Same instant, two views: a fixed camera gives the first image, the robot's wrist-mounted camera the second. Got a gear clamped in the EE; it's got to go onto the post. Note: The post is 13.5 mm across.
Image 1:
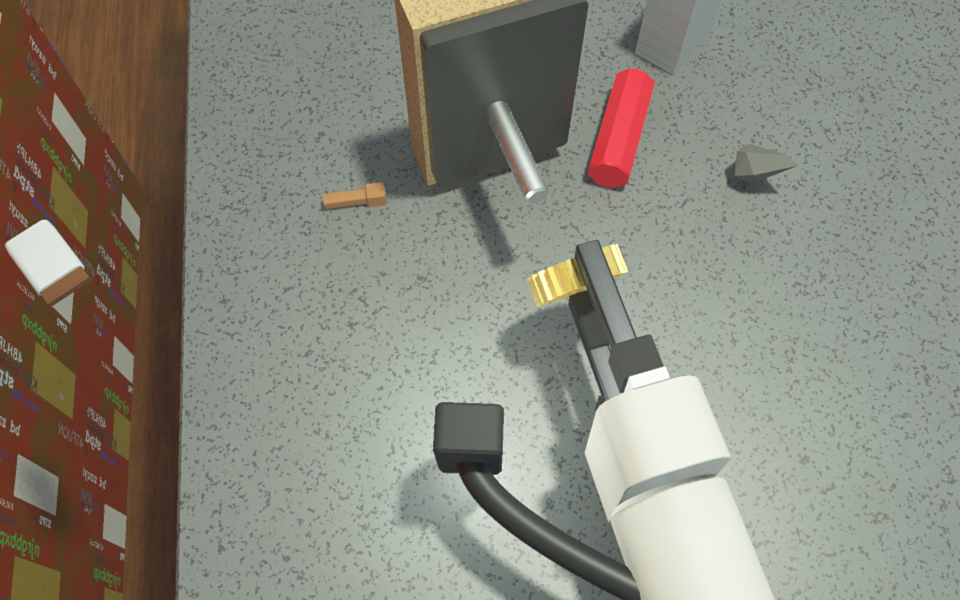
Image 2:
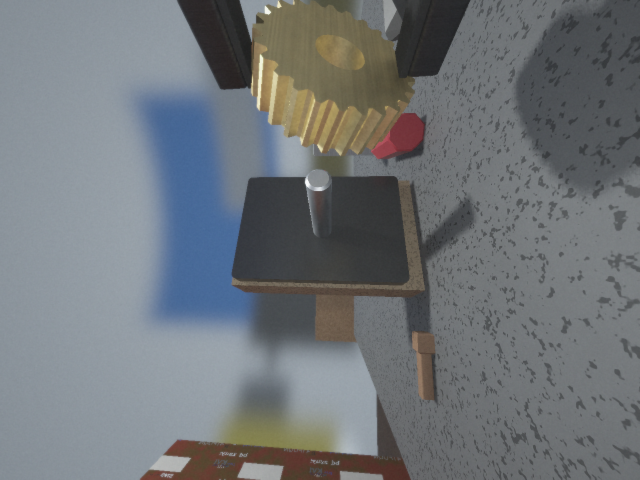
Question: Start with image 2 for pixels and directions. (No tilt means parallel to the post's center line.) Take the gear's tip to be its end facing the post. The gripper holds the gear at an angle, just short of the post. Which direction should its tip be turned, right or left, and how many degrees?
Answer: Right, 19 degrees
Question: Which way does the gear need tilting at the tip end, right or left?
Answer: Right
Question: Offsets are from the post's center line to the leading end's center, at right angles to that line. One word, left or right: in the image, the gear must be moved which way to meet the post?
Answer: left
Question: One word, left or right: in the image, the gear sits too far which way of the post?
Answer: right
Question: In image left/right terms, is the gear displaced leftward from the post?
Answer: No
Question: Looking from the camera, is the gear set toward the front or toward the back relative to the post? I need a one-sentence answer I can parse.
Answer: It is set toward the back.
